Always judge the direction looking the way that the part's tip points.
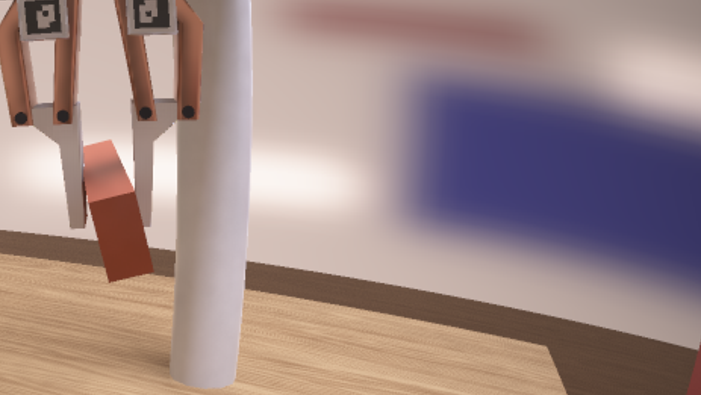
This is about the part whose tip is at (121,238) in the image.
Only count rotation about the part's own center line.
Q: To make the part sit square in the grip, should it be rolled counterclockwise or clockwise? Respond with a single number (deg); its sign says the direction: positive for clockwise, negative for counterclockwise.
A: -11.3
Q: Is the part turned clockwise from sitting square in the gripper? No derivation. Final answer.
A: yes
